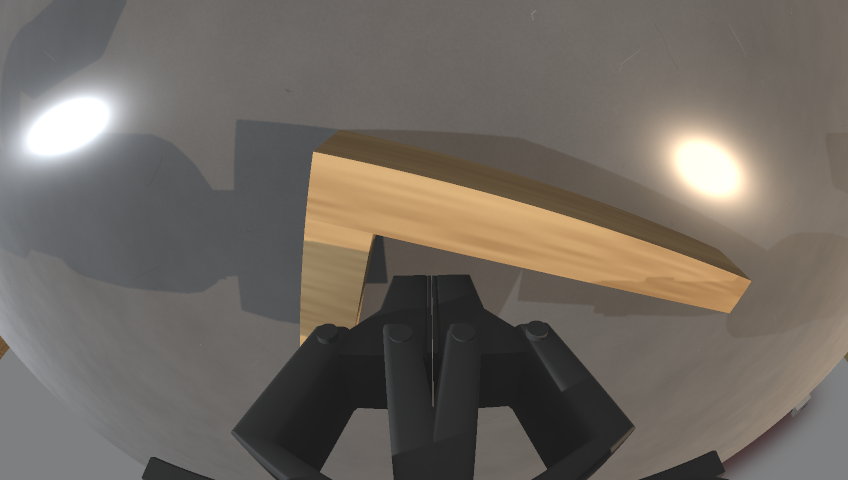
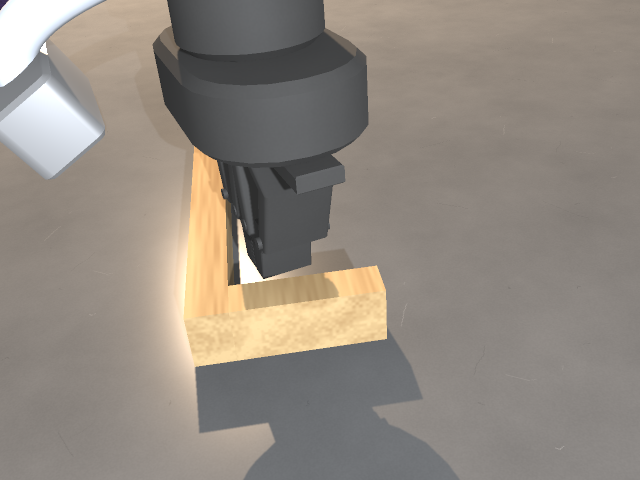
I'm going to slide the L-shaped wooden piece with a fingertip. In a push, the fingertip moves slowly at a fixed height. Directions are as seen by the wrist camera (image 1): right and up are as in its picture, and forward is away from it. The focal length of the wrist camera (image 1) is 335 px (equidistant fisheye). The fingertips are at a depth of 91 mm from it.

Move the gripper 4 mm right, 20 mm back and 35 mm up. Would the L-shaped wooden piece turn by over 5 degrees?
Yes.

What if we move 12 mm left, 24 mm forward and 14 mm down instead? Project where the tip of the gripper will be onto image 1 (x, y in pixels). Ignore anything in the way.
(395, 331)

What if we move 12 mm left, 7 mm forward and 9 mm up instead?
(389, 271)
